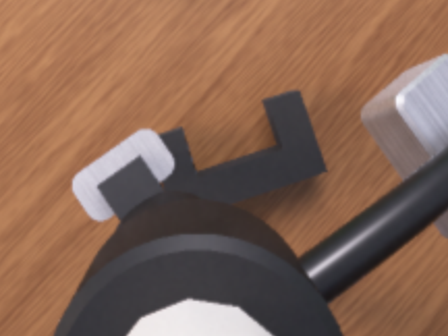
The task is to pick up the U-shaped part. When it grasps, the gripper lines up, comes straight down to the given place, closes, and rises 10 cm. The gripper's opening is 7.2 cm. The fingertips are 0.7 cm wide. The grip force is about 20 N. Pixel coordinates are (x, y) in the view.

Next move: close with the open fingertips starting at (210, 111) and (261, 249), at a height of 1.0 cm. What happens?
It's held firmly, and lifts cleanly.
